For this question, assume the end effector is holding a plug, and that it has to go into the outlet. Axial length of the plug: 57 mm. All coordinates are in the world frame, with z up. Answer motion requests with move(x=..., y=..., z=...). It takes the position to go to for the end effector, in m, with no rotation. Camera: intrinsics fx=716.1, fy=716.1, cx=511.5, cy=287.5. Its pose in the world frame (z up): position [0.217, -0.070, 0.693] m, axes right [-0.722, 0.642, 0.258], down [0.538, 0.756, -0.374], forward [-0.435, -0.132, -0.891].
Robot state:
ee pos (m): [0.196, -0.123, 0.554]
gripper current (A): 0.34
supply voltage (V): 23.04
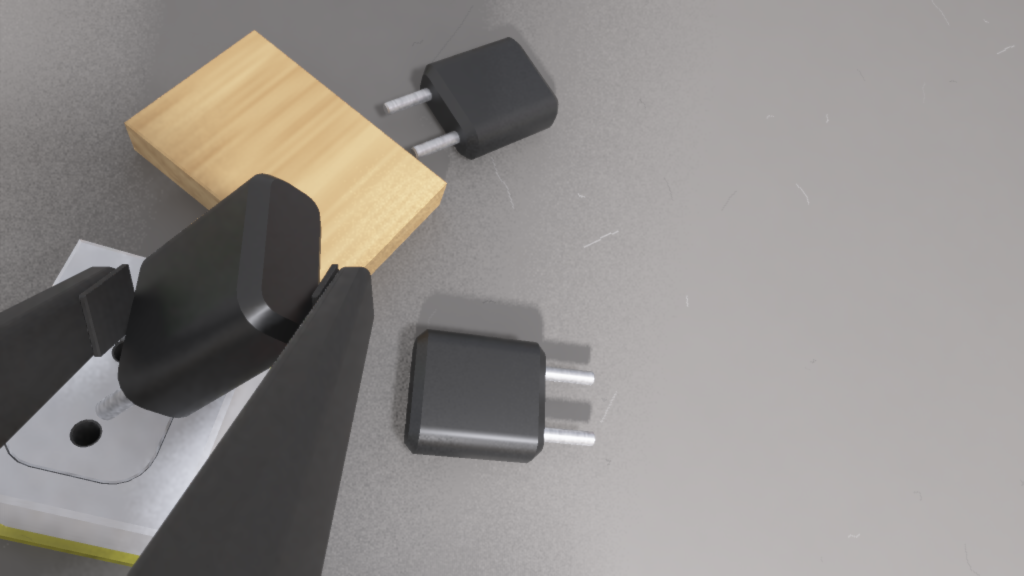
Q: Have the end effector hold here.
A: move(x=0.196, y=-0.123, z=0.554)
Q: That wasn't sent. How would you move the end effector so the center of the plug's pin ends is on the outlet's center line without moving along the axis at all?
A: move(x=0.199, y=-0.121, z=0.554)
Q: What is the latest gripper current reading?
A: 0.34 A
